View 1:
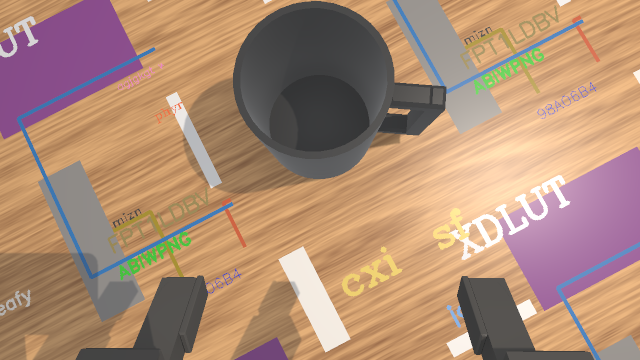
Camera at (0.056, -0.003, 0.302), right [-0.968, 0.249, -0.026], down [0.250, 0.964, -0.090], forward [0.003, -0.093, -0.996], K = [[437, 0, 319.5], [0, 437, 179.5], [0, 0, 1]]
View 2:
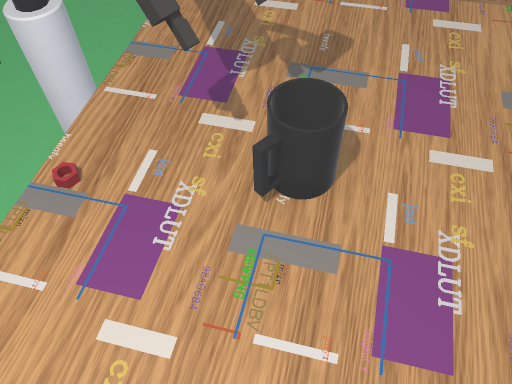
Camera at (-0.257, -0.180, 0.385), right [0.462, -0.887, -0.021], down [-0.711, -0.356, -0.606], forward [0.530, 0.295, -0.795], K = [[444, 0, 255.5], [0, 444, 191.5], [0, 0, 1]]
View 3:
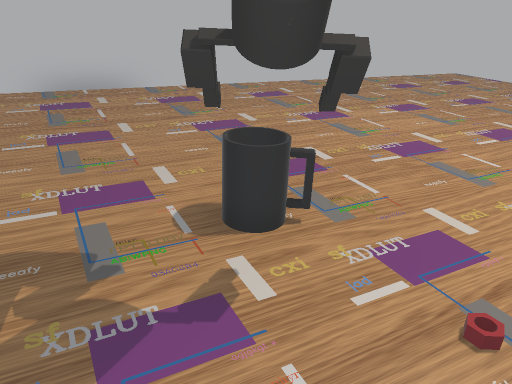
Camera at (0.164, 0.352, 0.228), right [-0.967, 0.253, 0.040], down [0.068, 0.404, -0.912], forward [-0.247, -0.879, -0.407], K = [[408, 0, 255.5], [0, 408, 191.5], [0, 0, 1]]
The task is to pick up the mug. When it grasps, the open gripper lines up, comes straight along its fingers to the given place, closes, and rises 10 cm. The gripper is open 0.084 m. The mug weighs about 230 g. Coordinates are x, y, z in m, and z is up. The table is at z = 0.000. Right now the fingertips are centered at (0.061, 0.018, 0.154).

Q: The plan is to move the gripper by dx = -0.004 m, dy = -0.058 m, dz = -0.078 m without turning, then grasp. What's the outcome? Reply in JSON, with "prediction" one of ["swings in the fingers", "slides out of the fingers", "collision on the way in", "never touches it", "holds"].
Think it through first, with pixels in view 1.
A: Open fingertips: (231, 152) and (391, 151)
Their height above the table: 0.076 m
Way in: clear.
The fingers overlap it by 0.017 m from their tips.
They meet a corner or a slope.
That's too steep for friction to hold.
Answer: {"prediction": "slides out of the fingers"}
